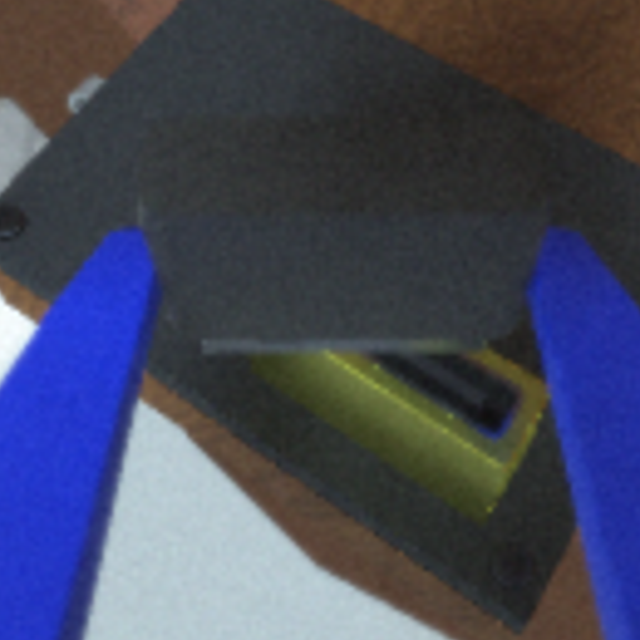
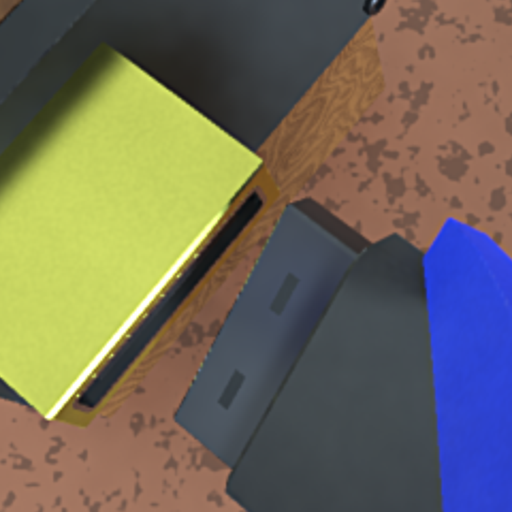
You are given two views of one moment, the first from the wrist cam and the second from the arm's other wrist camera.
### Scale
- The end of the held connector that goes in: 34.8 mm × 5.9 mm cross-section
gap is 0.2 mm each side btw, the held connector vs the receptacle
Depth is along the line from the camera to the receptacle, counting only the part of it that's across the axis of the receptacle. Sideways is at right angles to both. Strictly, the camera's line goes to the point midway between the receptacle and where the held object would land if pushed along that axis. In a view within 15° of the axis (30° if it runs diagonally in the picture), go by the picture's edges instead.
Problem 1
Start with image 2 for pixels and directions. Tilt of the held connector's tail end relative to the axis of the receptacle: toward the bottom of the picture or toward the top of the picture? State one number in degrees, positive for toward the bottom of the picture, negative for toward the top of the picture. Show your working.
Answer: Leading end at (238, 311)
20 mm back along its center line: (362, 410)
If it were straight, that would be at (362, 410)
The difference has a component of 0.8 px toward the top of the picture
At about 8.43 px/mm, that's 0.8 / 8.43 = 0.1 mm
Its tail end leans asin(0.1 / 20) = 0° that way
Answer: 0

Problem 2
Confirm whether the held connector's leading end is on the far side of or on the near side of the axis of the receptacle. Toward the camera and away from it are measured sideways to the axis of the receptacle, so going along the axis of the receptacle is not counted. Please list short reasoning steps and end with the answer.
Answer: Image 2: leading end at (238, 311), receptacle at (173, 298)
Image 1: leading end at (345, 330), receptacle at (392, 340)
Let g be the gap along the axis, d the offset away from image 2's camera, and s the offset downward in image 2
s ≈ -3.9 mm
In image 2 it looks 7.2 mm out along the axis: 0.94 g + 0.35 d + 0.01 s = 7.2
In image 1 it looks 0.6 mm out along the axis: 0.36 g + 0.84 d - 0.42 s = 0.6
Solving: g = 9.7 mm, d = -5.4 mm
Answer: near side

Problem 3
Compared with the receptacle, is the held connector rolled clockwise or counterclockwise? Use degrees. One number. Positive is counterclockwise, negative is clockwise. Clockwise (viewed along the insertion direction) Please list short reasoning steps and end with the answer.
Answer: Across its leading end, its midline runs from (184, 412) to (298, 198)
Matched to the receptacle, that would run from (147, 422) to (325, 204)
So it's rolled about 34° counterclockwise
Answer: 34

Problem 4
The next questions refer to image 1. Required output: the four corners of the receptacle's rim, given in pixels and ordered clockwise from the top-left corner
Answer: (297, 254), (520, 394), (496, 435), (270, 290)

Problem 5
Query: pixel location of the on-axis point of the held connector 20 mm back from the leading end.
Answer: (344, 263)

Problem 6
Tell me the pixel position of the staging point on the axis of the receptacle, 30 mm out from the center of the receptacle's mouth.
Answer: (401, 242)

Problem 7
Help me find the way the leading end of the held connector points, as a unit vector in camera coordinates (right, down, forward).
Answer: [0.00, 0.58, 0.82]

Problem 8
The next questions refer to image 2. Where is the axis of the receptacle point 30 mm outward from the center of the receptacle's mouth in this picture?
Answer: (349, 442)

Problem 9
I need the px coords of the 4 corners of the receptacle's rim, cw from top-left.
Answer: (254, 189), (263, 203), (92, 408), (75, 402)

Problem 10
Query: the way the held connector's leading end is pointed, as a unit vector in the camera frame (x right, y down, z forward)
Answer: [-0.78, -0.57, 0.27]

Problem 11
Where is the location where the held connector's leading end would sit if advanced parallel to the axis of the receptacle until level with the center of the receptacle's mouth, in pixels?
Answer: (181, 265)

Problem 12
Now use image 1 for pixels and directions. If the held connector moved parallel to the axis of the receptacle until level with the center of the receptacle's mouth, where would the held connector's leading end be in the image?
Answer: (345, 358)
